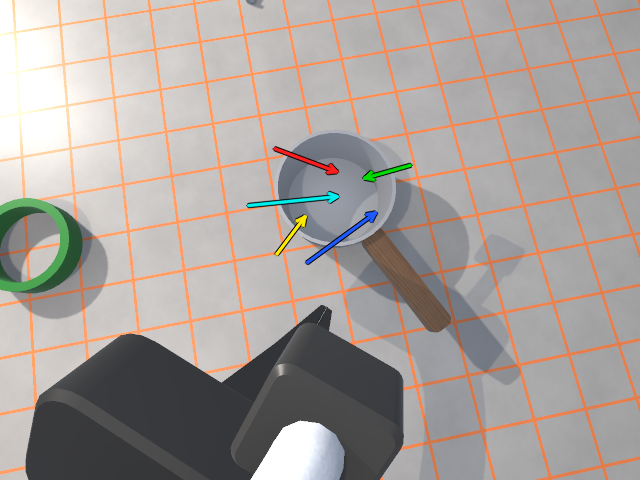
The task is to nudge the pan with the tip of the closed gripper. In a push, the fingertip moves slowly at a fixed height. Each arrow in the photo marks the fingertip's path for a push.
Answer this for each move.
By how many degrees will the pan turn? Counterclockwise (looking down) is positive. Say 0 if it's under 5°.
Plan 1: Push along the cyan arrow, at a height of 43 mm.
0
